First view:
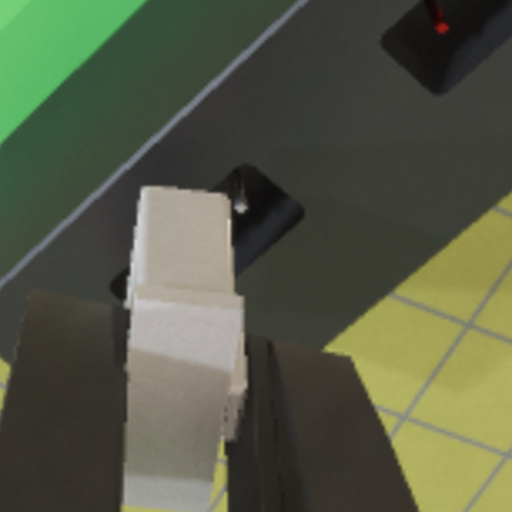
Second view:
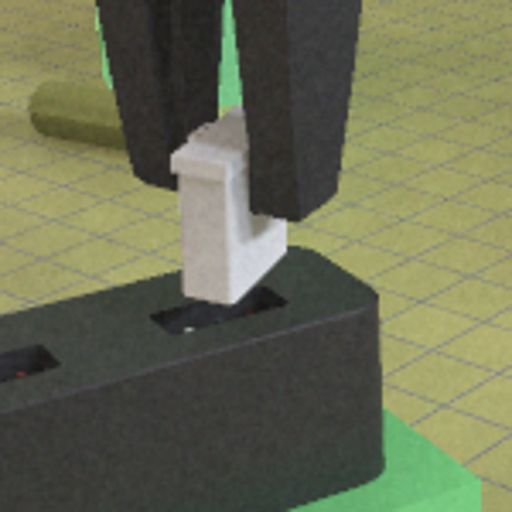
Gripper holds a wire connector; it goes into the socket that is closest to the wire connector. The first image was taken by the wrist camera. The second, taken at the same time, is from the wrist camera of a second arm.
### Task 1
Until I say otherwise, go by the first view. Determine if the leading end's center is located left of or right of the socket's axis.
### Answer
left
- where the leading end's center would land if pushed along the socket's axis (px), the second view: [239, 315]
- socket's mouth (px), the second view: [219, 309]
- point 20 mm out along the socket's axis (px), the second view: [207, 158]
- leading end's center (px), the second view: [236, 274]
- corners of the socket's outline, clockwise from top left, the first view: [103, 287], [245, 158], [310, 213], [168, 336]
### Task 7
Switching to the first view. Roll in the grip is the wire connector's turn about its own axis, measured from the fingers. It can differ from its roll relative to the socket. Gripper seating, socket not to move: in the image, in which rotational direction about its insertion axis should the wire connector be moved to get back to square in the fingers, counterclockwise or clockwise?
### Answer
Clockwise
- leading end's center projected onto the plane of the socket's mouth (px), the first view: [168, 238]
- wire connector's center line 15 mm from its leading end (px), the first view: [172, 382]
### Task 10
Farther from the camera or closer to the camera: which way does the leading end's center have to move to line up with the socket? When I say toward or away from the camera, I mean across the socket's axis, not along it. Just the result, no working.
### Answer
farther
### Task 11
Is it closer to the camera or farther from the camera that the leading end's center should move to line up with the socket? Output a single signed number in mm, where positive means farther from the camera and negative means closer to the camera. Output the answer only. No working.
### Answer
2
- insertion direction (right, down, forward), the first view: [-0.06, -0.54, 0.84]
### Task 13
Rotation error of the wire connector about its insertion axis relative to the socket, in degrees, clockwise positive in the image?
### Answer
-37
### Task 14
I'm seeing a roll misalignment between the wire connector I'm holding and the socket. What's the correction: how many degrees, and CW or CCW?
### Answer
37° CW
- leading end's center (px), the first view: [172, 276]
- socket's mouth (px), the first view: [205, 250]
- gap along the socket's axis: 6 mm
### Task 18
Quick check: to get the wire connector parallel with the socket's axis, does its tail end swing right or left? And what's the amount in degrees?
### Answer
right, 3°
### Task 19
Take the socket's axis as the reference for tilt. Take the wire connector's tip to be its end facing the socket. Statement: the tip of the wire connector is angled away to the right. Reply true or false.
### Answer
true
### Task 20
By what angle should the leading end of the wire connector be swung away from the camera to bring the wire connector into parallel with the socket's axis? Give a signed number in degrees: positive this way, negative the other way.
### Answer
-4
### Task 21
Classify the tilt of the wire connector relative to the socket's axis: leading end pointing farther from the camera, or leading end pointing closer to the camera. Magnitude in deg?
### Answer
farther, 4°
